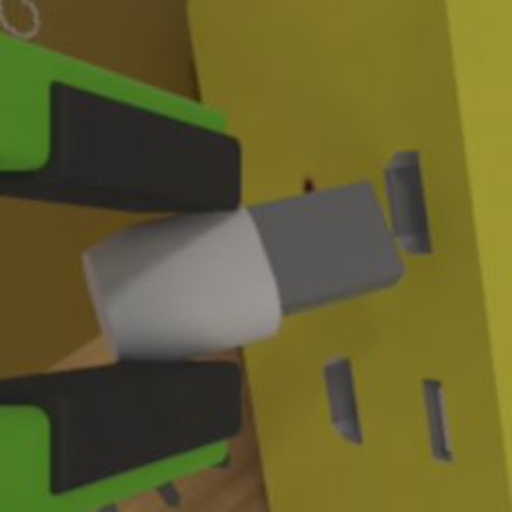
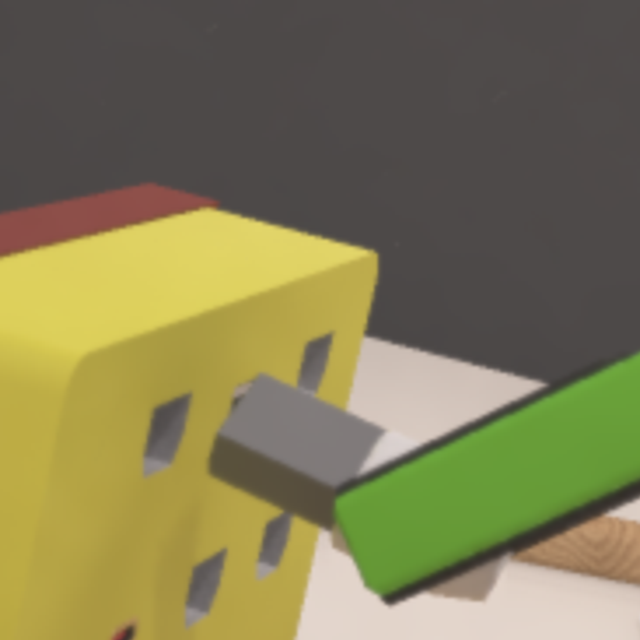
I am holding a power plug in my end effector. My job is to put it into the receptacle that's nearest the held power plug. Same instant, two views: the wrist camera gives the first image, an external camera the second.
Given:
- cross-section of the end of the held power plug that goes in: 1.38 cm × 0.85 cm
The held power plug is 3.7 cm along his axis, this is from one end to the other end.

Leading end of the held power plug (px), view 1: [379, 237]
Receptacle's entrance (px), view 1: [406, 203]
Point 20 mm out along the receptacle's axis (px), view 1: [279, 225]
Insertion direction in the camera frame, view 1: [0.76, -0.19, 0.62]
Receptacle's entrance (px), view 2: [165, 435]
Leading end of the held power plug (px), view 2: [230, 427]
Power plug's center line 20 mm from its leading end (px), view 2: [378, 496]
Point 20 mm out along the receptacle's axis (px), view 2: [319, 479]
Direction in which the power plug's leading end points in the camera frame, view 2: [-0.90, -0.40, 0.18]
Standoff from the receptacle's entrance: 6.7 mm
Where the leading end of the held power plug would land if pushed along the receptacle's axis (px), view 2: [179, 412]
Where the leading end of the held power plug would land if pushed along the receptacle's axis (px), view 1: [419, 229]
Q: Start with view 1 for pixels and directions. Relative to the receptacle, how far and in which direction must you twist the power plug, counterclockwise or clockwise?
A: Twist it 25° clockwise.
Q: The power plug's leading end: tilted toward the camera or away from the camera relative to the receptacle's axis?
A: Toward
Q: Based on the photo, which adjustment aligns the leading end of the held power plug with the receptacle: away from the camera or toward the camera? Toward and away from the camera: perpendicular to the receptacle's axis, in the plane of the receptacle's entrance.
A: Away
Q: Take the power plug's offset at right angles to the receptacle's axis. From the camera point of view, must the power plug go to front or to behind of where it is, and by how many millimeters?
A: To behind, 1.9 mm
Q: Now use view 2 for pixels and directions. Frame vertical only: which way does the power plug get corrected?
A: Toward the bottom
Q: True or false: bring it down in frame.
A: True
